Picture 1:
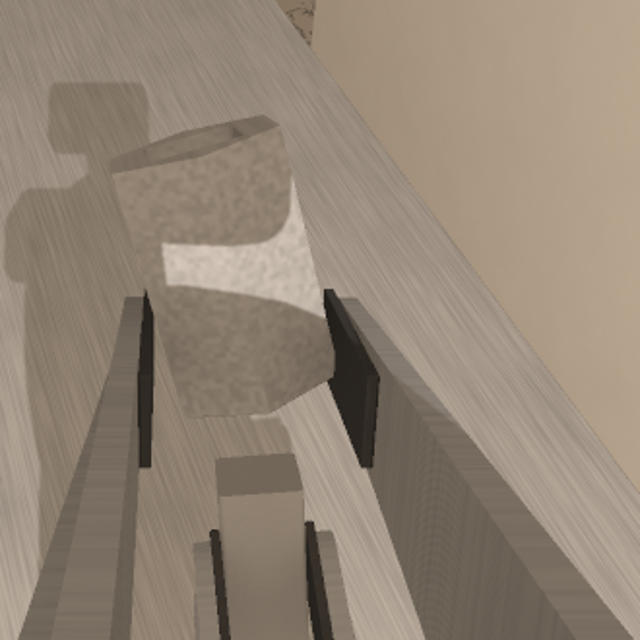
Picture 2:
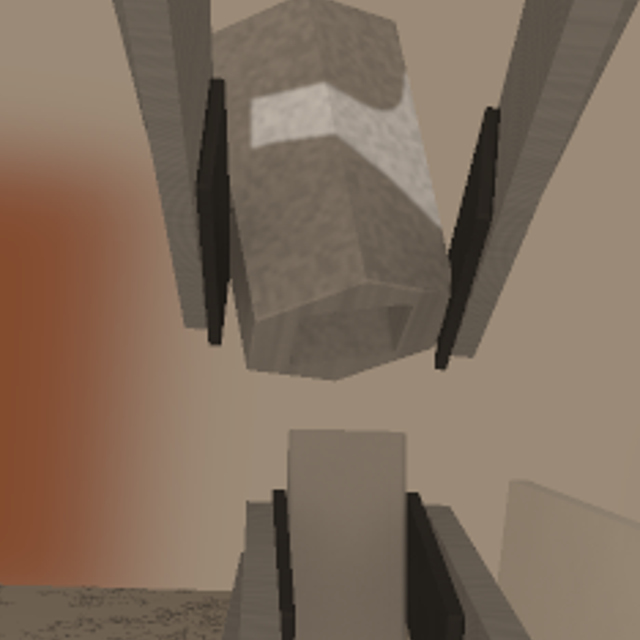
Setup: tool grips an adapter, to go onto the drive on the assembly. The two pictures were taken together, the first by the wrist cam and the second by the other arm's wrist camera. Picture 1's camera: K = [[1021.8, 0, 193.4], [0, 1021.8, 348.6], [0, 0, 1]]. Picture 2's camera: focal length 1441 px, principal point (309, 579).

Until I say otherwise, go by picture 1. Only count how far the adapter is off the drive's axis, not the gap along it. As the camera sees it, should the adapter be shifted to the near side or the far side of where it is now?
the near side

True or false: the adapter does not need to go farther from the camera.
True

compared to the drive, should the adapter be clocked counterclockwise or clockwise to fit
clockwise

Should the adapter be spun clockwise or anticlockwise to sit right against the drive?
clockwise

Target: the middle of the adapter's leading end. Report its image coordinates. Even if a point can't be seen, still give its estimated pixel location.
(255, 380)

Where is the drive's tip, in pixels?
(257, 473)

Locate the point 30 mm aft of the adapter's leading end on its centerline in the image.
(203, 188)

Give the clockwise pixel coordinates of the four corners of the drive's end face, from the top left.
(214, 458), (294, 452), (304, 490), (218, 497)

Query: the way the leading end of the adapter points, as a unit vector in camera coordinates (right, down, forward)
[0.26, 0.90, 0.34]

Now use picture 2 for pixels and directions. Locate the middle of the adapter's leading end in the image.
(349, 335)

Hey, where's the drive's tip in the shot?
(344, 450)

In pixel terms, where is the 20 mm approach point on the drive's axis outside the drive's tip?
(346, 287)

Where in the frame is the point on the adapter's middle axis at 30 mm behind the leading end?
(303, 109)

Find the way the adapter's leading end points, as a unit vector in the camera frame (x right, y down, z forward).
[0.18, 0.95, -0.25]

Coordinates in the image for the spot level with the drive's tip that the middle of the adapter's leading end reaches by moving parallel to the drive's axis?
(347, 455)

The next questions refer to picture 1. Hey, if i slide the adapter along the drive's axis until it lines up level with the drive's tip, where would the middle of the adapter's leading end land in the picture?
(259, 468)
